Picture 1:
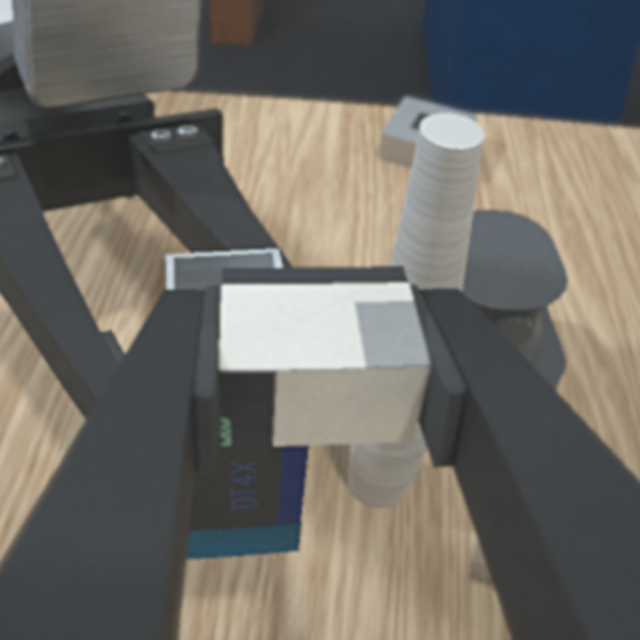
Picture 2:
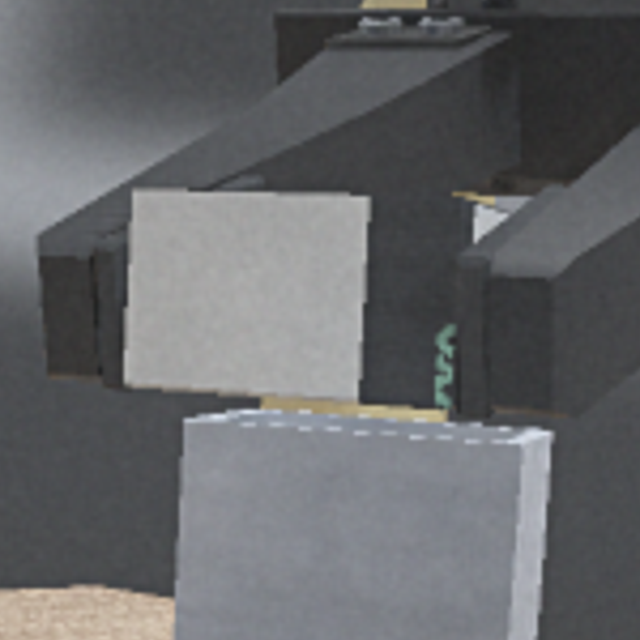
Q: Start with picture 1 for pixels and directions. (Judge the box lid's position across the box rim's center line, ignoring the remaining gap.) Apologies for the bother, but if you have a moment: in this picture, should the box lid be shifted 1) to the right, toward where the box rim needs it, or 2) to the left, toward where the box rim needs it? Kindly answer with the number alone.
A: 2

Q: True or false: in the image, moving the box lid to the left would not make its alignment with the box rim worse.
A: True

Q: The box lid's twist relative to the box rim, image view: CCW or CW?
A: CW

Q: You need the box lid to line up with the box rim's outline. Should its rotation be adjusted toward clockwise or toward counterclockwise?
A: It should be adjusted toward counterclockwise.

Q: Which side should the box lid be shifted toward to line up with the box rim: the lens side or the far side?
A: the far side

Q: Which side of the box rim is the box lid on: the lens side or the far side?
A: the lens side
